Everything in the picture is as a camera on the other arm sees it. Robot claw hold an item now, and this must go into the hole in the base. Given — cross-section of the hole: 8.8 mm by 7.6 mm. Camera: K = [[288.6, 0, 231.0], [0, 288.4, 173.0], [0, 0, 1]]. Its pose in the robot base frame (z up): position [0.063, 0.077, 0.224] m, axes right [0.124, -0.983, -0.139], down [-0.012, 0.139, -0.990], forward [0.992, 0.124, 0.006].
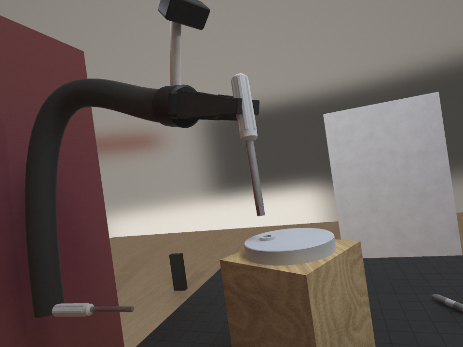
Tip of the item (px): [261, 215]
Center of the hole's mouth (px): [267, 236]
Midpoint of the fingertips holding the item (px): [248, 106]
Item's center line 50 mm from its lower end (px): [253, 165]
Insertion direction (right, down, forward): [0.14, 0.99, -0.01]
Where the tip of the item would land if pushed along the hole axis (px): [264, 236]
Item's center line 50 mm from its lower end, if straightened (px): [253, 163]
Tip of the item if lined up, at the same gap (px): [264, 215]

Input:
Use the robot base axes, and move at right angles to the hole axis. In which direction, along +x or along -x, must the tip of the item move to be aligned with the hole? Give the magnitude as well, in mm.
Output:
Hard to tell from this view: probably between 5.0 mm -x and 12.0 mm +x. A closer look or another angle would help.

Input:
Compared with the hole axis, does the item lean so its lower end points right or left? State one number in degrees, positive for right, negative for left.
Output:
1

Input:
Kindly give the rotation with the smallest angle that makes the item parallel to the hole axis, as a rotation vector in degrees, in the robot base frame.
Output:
[1, -11, 0]

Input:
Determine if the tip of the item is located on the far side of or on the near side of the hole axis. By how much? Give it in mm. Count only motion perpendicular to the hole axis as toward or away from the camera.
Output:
Can't tell exactly from this view: probably between 6.0 mm to the near side and 12.0 mm to the far side. A closer look or another angle would help.

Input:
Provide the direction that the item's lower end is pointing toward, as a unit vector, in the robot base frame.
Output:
[-0.19, -0.02, -0.98]

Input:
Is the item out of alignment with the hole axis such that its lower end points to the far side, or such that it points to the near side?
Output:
Near side

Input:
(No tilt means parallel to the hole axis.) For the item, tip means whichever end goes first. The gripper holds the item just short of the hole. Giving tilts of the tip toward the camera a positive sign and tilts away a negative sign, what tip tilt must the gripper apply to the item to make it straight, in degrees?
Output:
-11°

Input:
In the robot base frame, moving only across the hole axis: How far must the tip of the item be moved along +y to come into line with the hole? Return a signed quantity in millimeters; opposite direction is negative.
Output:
-2.9

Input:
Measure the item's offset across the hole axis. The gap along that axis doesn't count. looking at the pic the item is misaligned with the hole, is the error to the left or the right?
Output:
to the left

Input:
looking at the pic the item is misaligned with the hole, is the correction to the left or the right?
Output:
to the right

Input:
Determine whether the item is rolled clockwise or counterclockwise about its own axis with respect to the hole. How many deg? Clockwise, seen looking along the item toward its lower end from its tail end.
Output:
Unclear from this view: probably between 15° clockwise and 40° counterclockwise. A closer look or another angle would help.
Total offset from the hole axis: 2.9 mm
